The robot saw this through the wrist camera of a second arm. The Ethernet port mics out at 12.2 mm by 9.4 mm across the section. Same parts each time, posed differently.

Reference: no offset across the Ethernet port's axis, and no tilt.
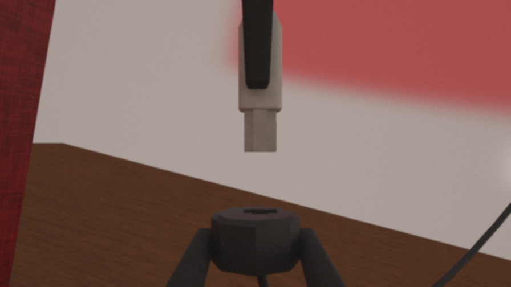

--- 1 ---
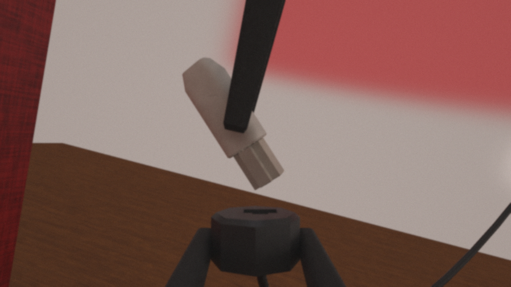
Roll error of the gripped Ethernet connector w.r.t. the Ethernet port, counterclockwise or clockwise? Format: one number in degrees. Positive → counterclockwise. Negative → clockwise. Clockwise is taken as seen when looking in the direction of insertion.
-22
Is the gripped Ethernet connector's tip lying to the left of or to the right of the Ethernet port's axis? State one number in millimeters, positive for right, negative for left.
3.6
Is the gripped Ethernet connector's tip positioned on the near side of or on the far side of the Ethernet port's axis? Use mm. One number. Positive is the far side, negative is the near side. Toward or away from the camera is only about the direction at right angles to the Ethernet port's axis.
2.1
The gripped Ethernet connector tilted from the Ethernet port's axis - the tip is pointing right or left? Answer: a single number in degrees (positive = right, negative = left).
33
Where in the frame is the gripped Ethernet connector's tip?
(270, 180)
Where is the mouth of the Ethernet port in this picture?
(260, 211)
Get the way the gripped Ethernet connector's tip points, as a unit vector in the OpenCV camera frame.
[0.54, 0.84, -0.02]
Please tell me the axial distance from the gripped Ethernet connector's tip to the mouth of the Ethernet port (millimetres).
10.9

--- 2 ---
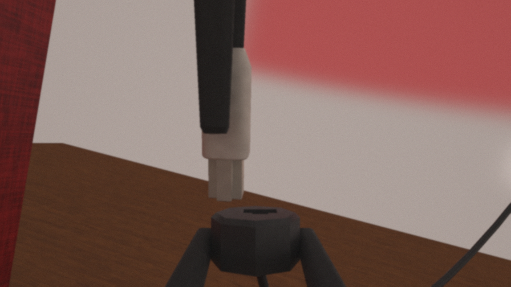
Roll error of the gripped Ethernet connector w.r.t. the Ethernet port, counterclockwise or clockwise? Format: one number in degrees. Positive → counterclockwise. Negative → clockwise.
-4
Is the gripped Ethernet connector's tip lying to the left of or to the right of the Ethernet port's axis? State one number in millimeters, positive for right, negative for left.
-12.1
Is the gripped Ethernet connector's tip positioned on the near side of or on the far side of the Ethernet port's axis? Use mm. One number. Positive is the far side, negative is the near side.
-2.2
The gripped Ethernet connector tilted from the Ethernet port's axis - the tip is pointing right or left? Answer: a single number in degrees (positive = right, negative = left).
-1
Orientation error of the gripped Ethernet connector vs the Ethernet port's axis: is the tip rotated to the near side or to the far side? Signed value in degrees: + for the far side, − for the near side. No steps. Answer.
16
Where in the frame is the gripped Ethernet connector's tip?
(226, 195)
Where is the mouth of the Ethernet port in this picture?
(260, 211)
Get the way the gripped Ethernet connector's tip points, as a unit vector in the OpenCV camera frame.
[-0.02, 0.97, 0.25]
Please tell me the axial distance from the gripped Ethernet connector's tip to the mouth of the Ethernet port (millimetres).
6.1

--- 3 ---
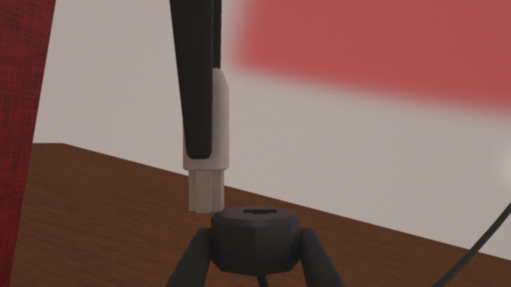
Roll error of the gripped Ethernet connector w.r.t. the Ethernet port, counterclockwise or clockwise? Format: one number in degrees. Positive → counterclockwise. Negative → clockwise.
-4
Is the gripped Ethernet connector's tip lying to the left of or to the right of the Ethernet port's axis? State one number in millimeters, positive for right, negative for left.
-19.4
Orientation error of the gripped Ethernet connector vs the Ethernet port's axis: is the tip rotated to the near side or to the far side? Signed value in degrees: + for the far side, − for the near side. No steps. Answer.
3
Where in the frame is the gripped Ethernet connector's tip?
(206, 210)
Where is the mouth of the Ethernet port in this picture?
(260, 211)
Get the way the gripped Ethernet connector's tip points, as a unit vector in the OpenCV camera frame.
[0.00, 1.00, 0.02]
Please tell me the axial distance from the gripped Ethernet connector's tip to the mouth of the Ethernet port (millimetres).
0.4

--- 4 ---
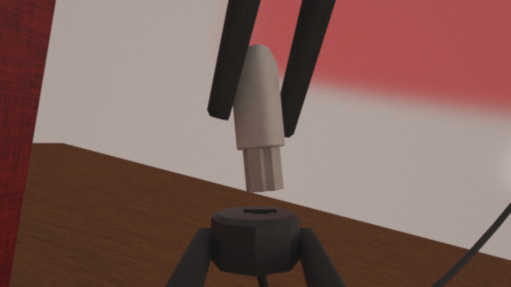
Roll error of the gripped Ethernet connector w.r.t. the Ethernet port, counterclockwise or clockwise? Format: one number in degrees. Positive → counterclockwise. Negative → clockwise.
-31
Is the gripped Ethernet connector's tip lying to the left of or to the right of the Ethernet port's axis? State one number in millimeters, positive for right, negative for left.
1.8
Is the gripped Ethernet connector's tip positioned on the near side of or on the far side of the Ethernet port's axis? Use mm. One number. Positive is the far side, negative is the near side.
-3.5
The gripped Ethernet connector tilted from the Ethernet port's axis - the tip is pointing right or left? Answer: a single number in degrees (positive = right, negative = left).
5
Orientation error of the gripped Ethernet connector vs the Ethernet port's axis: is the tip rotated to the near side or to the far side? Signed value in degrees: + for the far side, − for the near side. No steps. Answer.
-1
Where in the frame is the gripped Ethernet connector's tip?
(265, 190)
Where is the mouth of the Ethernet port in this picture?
(260, 211)
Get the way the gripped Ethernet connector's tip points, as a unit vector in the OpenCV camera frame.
[0.09, 0.99, -0.04]
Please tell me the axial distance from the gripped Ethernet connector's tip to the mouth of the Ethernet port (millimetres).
8.0

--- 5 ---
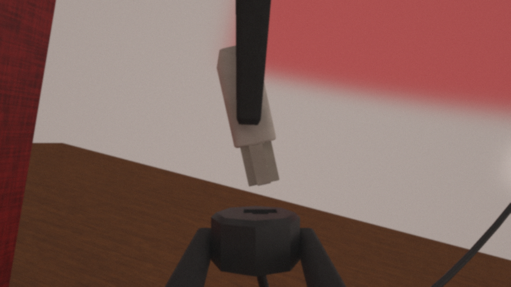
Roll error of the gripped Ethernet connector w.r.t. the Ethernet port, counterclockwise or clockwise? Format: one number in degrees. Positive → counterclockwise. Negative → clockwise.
-1
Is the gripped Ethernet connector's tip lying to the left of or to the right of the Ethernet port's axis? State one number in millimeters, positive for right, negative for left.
1.5
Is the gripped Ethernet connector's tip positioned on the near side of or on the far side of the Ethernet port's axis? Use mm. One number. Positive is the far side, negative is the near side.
4.3
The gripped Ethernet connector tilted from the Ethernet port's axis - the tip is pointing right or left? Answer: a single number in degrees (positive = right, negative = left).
12
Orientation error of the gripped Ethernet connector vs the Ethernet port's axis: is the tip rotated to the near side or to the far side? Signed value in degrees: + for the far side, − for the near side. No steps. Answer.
6
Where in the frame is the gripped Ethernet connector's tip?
(264, 181)
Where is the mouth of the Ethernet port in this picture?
(260, 211)
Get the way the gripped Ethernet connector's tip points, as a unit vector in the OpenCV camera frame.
[0.21, 0.97, 0.08]
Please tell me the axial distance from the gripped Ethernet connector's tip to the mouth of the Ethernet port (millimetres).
10.3

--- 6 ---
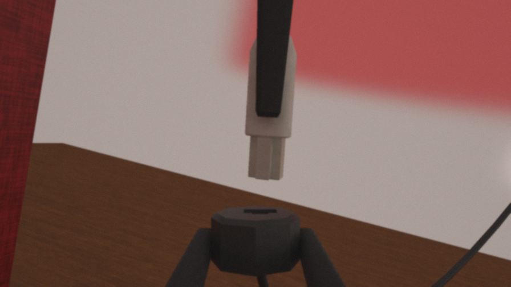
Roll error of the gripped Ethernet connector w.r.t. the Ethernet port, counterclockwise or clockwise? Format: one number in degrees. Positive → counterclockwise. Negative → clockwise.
-15
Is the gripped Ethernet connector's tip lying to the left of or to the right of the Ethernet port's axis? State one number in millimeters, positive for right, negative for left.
2.0
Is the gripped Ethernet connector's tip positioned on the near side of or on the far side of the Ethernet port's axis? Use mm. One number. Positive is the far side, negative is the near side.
-0.1
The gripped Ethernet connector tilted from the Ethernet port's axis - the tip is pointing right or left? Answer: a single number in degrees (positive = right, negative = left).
-4
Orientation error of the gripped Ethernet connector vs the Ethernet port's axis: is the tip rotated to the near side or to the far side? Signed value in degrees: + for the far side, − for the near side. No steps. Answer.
5
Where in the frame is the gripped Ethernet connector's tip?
(265, 177)
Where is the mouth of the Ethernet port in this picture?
(260, 211)
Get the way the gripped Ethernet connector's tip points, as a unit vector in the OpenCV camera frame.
[-0.06, 1.00, 0.07]
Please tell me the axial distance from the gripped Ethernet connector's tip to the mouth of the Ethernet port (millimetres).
12.3

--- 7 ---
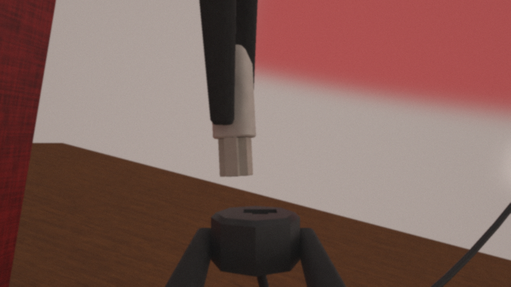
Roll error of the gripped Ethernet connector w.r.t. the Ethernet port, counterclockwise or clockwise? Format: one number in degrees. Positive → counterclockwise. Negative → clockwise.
-16
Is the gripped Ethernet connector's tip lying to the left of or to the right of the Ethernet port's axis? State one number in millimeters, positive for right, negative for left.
-8.9
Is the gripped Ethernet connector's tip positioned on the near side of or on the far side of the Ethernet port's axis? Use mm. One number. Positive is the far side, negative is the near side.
9.8
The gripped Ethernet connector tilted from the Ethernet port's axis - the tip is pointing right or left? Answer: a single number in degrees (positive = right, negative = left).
3
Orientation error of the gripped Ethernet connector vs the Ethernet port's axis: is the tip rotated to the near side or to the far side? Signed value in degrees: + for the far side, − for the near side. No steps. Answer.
-2
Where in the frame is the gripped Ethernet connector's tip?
(236, 175)
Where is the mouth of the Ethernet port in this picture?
(260, 211)
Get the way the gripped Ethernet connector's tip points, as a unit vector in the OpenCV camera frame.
[0.05, 1.00, -0.05]
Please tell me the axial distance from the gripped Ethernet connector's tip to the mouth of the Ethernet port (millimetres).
12.1
